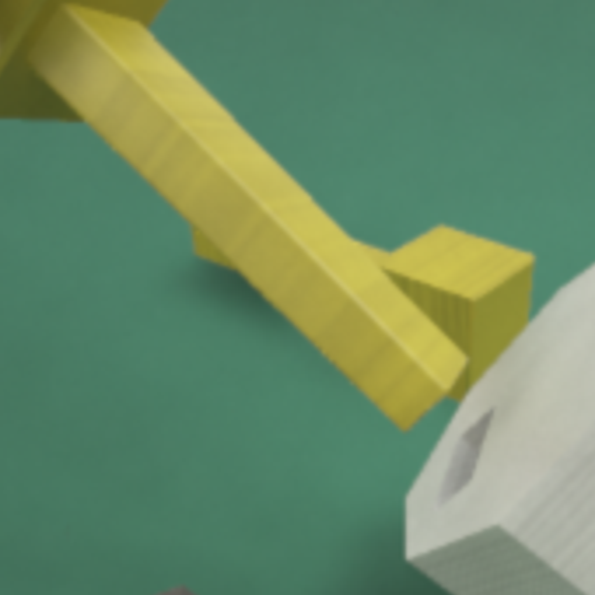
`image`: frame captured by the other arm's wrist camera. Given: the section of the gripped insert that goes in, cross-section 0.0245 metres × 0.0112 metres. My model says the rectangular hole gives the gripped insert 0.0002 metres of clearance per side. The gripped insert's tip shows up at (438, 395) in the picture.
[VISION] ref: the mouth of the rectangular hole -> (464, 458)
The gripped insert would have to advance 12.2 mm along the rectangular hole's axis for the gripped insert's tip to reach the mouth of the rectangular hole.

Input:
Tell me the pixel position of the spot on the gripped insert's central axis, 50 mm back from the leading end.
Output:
(226, 182)

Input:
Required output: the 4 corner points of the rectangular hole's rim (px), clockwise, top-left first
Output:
(458, 437), (495, 404), (470, 481), (430, 514)

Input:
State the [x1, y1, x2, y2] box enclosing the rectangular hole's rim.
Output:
[430, 404, 495, 514]

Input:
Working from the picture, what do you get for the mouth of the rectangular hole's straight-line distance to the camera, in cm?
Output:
17.2 cm

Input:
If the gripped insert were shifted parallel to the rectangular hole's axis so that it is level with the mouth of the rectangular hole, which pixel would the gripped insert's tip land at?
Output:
(489, 437)

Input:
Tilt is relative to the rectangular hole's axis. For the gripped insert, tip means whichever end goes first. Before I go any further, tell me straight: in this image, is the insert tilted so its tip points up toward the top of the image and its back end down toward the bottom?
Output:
No

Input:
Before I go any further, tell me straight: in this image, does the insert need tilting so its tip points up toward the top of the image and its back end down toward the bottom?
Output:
Yes

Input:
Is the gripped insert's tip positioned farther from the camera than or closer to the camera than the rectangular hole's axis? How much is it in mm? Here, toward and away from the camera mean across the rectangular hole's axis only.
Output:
Unclear from this view: somewhere between 12.0 mm closer and 1.0 mm closer. A closer look or another angle would help.

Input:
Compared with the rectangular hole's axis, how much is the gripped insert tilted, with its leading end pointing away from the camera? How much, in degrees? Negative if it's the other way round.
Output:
-8

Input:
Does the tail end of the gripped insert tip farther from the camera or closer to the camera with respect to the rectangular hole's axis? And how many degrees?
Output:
Farther, 8°

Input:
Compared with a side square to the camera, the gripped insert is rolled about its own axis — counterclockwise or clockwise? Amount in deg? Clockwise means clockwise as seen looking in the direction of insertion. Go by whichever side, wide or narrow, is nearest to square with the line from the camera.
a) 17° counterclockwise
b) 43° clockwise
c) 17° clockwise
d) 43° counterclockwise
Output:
c

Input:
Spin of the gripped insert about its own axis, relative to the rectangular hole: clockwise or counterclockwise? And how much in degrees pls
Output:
Counterclockwise, 16°
